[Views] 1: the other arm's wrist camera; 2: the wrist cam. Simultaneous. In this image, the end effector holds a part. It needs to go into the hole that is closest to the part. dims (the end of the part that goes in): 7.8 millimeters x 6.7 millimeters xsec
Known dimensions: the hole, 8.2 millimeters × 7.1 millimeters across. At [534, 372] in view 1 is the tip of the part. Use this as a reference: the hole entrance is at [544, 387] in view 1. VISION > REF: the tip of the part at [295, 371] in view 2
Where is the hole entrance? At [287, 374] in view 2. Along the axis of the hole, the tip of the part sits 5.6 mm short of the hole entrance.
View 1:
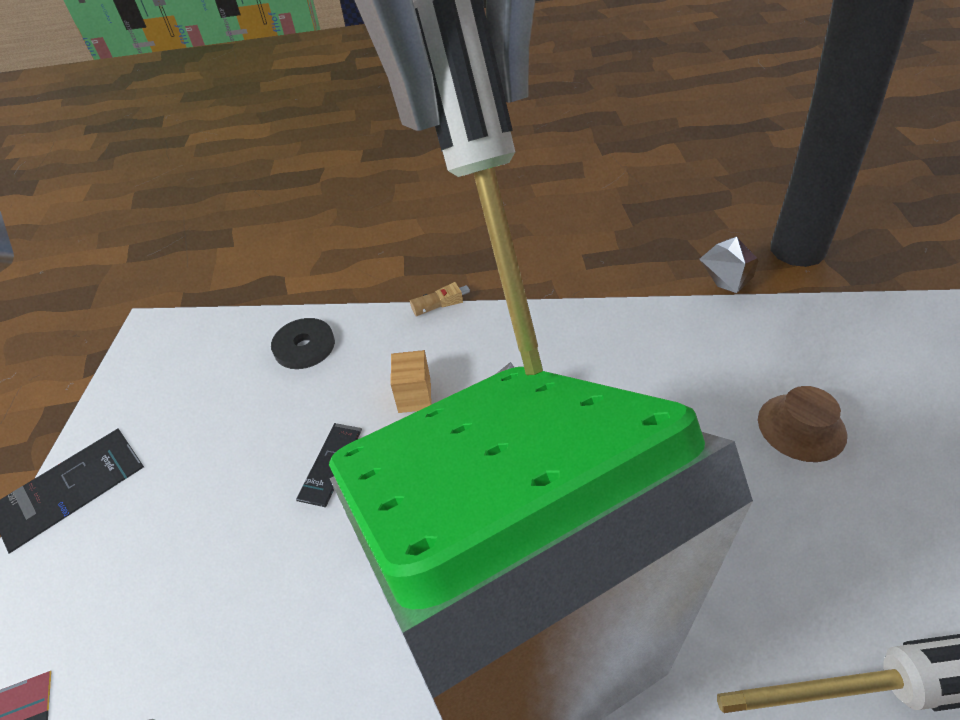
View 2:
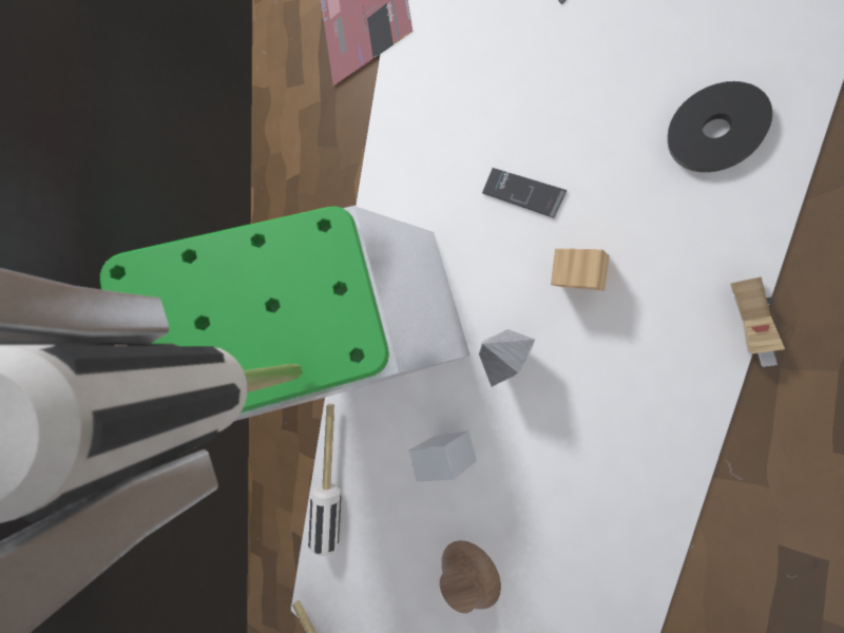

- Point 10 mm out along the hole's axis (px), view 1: [536, 363]
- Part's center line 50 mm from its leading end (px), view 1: [503, 247]
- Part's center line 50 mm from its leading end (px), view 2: [251, 380]
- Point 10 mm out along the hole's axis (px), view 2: [282, 373]
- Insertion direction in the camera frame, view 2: [-0.07, 0.17, 0.98]
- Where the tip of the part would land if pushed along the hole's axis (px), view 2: [298, 371]
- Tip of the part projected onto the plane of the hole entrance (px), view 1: [539, 385]
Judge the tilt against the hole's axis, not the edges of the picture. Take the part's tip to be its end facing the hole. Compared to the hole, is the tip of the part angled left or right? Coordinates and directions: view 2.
Right.
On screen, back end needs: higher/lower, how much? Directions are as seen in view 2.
Higher, 5.7°
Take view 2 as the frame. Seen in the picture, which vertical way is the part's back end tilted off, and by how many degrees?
Down, 5.7°
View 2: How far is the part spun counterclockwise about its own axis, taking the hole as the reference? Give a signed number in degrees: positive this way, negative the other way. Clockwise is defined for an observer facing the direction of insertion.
3.7
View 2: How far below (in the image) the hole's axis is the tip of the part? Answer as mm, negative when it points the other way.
-1.3
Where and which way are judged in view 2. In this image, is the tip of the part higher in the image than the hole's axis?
Yes
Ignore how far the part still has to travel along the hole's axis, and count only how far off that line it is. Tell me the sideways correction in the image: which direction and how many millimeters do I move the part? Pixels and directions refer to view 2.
Left, 5.1 mm
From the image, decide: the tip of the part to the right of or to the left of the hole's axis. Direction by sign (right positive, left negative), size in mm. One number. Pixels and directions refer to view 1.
-1.7
